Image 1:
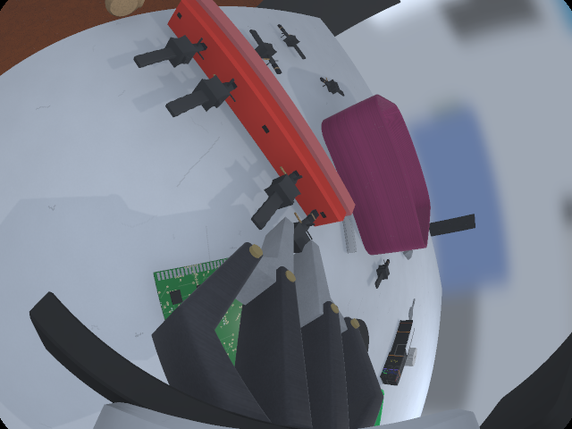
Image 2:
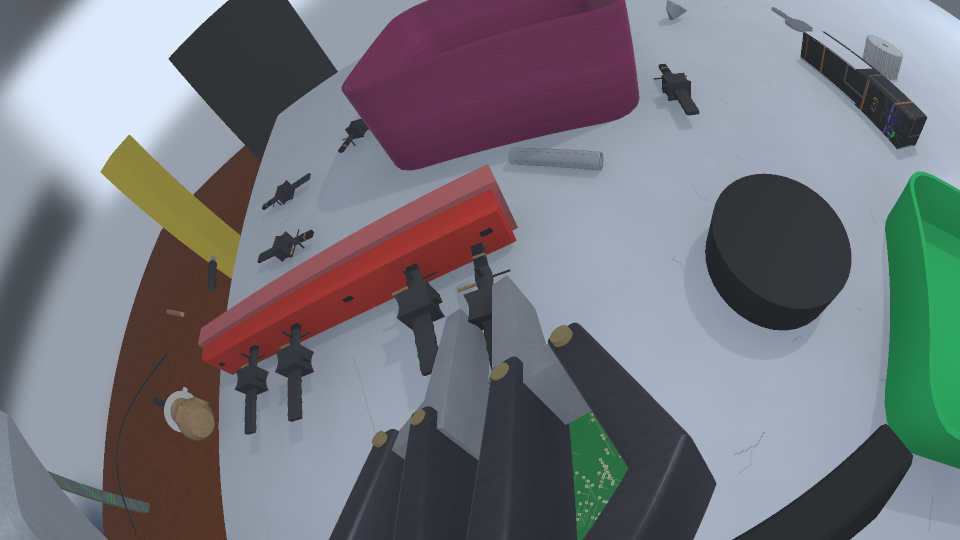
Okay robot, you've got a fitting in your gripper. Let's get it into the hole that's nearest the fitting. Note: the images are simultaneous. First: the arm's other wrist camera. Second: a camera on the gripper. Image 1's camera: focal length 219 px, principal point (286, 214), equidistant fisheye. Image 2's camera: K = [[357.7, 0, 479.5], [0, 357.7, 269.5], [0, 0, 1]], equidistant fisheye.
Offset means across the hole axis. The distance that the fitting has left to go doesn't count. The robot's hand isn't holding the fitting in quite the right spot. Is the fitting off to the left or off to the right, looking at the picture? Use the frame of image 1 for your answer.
It's off to the left.
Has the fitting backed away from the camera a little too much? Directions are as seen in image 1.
No
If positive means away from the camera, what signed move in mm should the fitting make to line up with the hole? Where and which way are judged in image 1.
+2.4 mm
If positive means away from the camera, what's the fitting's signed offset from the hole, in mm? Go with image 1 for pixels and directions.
-2.4 mm
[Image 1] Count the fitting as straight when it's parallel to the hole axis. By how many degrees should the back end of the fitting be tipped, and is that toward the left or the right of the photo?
8°, toward the right.
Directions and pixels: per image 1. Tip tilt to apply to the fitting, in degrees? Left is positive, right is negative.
+8°
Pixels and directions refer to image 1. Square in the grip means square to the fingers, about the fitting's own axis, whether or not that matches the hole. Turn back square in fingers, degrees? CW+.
-11°
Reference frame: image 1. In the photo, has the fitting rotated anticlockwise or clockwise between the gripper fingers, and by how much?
It has rotated 11° clockwise between the fingers.
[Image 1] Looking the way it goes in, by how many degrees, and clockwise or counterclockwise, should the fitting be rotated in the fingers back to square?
It should be rotated 11° counterclockwise back to square.
